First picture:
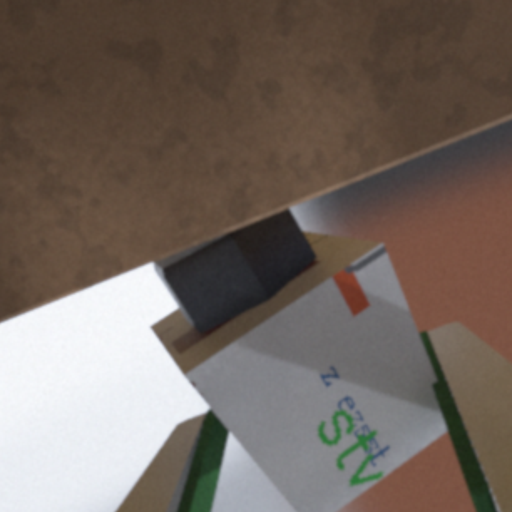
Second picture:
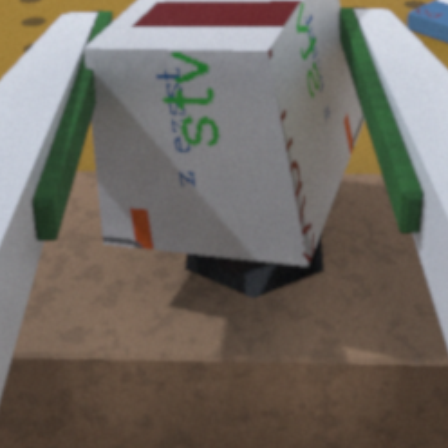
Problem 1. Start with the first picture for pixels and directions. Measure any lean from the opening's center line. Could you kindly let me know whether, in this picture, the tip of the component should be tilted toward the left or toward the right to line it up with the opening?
The tip should be tilted toward the right.
